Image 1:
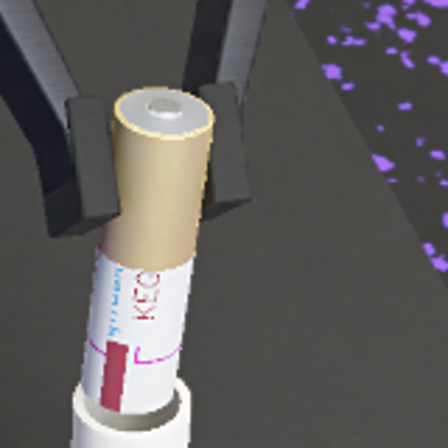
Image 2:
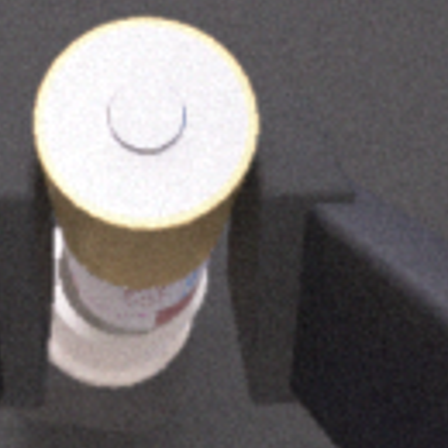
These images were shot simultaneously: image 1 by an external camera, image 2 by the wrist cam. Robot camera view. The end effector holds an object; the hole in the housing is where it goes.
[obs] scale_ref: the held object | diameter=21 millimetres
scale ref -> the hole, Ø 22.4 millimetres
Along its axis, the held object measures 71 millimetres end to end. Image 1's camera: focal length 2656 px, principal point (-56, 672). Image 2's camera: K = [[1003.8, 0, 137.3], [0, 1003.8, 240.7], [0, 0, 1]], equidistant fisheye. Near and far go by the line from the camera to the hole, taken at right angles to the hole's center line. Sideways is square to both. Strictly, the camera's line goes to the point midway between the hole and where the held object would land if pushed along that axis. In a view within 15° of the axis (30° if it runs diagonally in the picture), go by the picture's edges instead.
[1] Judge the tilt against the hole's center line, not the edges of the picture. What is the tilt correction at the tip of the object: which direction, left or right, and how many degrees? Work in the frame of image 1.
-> Right, 4°
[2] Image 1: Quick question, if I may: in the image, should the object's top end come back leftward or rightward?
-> It should come back 4° leftward.
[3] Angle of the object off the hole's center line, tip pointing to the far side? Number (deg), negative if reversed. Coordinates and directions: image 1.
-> -5
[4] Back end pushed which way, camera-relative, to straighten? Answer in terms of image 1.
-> Toward the camera.
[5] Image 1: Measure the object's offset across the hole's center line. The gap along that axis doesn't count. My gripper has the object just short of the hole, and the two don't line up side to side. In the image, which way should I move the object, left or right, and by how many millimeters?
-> Right, 1.2 mm
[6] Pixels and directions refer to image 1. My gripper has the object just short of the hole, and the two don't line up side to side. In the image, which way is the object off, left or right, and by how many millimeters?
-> Left, 1.2 mm
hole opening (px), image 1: (132, 400)
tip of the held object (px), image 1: (127, 387)
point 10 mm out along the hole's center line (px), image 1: (133, 365)
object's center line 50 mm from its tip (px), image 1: (153, 194)
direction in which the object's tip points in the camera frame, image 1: [-0.07, 0.75, 0.65]
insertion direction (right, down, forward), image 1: [0.01, 0.70, 0.71]
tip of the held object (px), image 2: (136, 265)
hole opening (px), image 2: (126, 269)
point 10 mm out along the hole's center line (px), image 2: (133, 254)
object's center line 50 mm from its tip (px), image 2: (142, 178)
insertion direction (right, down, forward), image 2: [-0.11, 0.27, 0.96]
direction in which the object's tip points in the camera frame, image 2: [-0.01, 0.22, 0.98]
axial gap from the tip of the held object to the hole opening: 3.9 mm
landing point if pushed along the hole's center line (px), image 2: (134, 271)
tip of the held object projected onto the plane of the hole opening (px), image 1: (126, 401)
